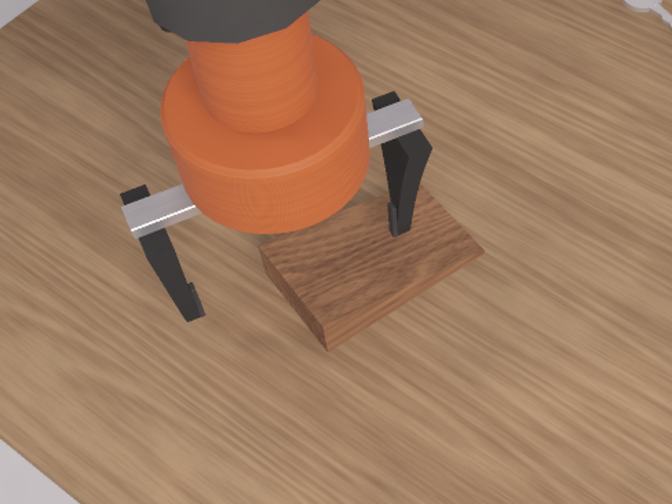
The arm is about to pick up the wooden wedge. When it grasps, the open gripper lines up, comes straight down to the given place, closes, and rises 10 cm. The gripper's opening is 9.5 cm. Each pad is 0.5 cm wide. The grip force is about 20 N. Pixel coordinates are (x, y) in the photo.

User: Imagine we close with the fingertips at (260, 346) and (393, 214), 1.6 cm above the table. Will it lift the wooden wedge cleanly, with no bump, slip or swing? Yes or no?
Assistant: No
